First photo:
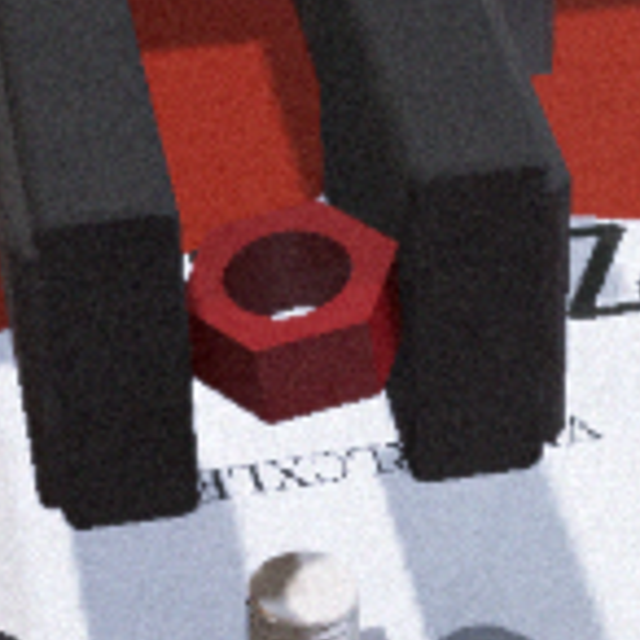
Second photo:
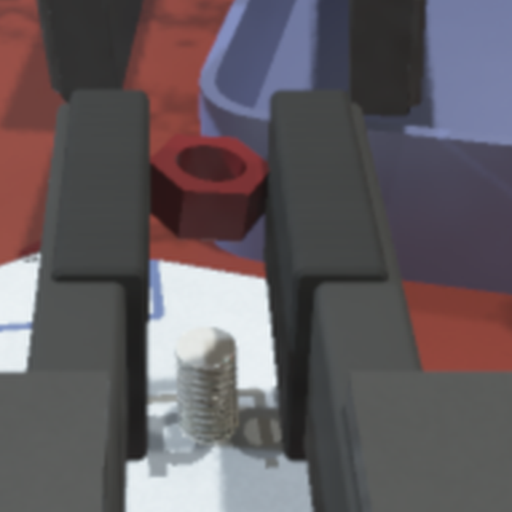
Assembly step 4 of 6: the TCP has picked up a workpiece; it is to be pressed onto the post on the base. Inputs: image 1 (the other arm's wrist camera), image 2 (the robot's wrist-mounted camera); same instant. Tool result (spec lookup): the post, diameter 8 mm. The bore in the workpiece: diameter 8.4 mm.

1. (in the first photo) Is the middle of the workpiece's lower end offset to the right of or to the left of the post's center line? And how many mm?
0.1 mm left
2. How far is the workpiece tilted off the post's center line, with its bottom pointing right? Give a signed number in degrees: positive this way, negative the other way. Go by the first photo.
7
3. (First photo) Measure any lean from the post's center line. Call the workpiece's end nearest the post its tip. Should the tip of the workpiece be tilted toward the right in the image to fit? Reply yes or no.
no
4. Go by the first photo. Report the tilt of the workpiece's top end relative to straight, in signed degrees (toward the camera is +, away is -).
+5°
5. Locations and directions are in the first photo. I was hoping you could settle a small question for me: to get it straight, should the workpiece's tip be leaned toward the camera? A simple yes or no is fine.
Yes
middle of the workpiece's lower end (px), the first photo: [300, 351]
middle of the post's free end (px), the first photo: [302, 584]
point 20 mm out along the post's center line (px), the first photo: [303, 357]
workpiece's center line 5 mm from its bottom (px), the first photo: [290, 294]
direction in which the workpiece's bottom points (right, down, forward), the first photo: [0.14, 0.70, 0.70]
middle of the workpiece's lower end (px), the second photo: [204, 212]
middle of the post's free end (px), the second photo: [206, 345]
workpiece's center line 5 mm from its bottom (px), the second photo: [209, 176]
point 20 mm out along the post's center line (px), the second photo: [202, 215]
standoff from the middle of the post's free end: 20.5 mm
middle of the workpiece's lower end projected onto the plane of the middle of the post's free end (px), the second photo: [207, 345]
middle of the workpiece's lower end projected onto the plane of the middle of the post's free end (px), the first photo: [300, 585]
